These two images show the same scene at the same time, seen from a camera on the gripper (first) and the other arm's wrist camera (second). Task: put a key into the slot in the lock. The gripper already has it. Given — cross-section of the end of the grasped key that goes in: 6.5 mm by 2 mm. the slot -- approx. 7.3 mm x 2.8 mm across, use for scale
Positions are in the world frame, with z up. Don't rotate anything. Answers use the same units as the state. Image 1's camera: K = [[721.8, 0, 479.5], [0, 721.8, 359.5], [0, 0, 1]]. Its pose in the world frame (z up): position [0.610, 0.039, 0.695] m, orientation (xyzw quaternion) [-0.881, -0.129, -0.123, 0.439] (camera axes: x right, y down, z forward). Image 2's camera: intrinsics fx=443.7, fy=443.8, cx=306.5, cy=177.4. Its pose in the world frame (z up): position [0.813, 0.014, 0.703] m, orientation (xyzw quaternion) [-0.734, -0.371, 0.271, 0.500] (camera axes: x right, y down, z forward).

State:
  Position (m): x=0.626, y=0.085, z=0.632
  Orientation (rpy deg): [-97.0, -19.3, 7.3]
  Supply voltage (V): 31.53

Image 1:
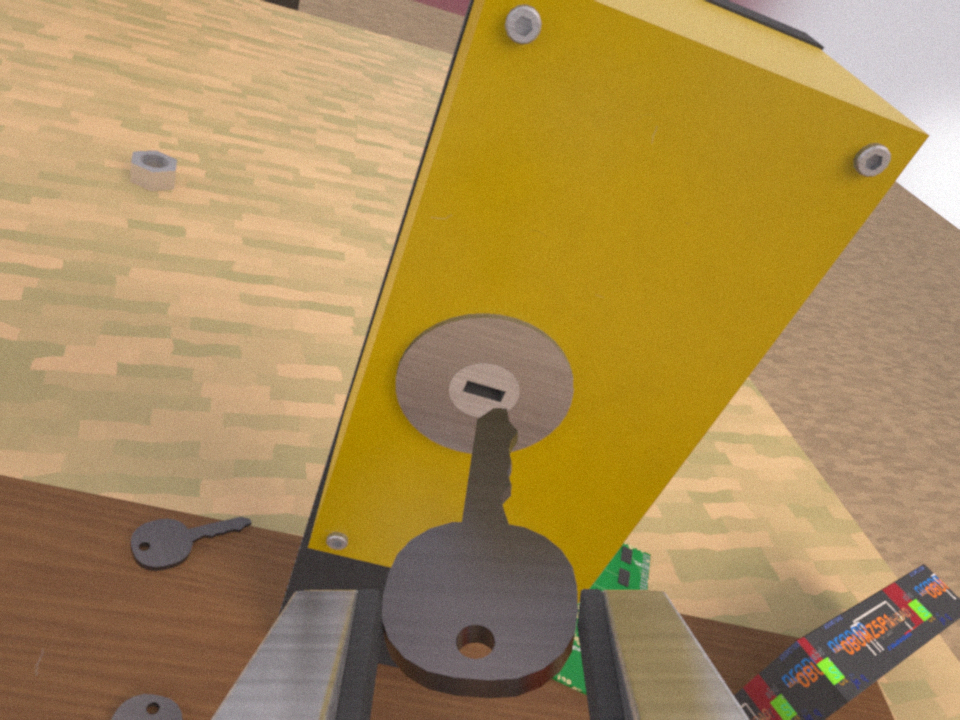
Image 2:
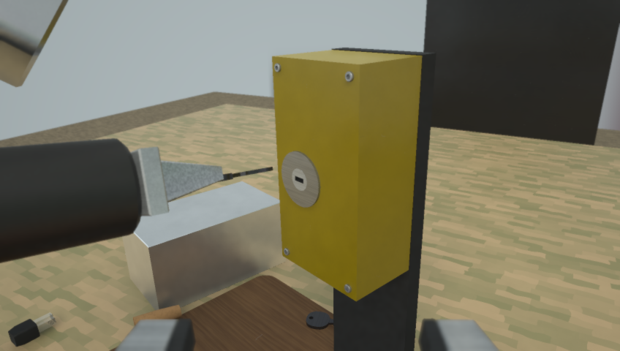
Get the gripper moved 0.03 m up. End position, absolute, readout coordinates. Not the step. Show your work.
Now at x=0.626, y=0.085, z=0.632
Move by x=0.000, y=0.000, z=0.030
x: 0.626 + 0.000 = 0.626
y: 0.085 + 0.000 = 0.085
z: 0.632 + 0.030 = 0.662
Answer: x=0.626, y=0.085, z=0.662
